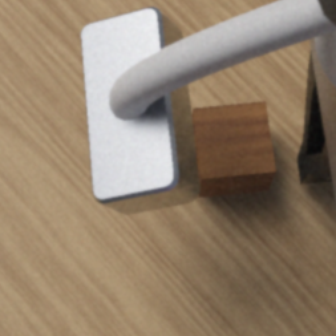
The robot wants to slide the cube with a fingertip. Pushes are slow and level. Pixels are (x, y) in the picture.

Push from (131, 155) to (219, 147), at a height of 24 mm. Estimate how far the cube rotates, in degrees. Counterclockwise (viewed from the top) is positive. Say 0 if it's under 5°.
0

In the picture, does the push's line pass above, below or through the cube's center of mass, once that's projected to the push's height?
Through it

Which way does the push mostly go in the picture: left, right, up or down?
right
